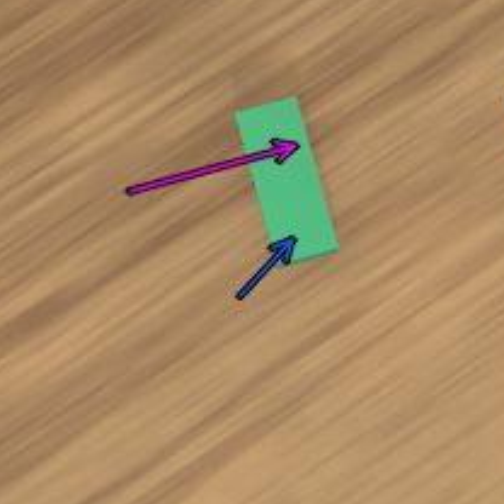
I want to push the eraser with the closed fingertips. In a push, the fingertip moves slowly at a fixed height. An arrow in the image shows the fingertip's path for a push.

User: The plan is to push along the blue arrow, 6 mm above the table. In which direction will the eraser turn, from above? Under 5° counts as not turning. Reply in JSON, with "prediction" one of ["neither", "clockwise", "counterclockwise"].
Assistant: {"prediction": "counterclockwise"}
